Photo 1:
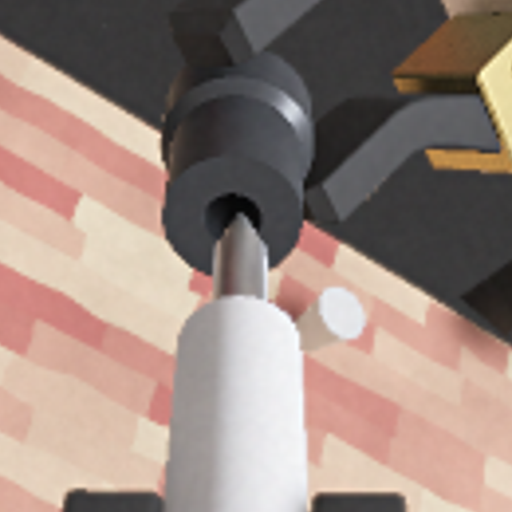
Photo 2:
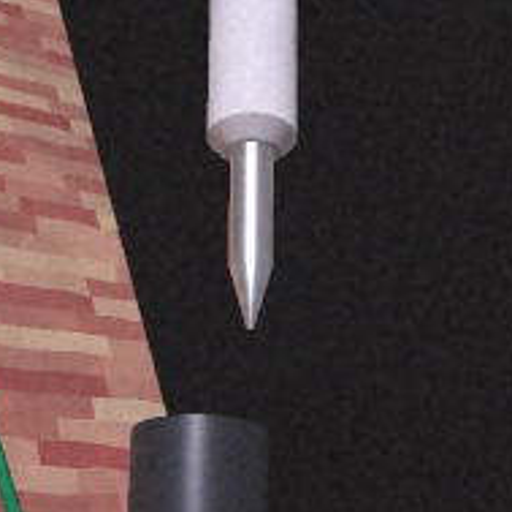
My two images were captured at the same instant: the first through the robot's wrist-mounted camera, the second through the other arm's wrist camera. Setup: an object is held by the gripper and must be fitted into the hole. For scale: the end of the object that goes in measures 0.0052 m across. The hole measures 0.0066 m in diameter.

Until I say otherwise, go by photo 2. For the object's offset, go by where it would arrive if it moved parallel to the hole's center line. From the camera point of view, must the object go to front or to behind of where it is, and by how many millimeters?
To behind, 3.9 mm
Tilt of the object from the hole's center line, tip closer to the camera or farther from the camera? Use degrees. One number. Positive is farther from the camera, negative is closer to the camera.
1
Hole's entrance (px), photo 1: (232, 219)
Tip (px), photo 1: (241, 216)
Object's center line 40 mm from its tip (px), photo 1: (236, 464)
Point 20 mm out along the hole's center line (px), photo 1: (226, 316)
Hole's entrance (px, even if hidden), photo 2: (200, 433)
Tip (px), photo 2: (250, 328)
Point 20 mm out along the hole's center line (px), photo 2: (204, 272)
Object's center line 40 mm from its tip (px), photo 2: (253, 22)
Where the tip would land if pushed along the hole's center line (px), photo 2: (248, 425)
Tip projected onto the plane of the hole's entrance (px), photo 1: (243, 166)
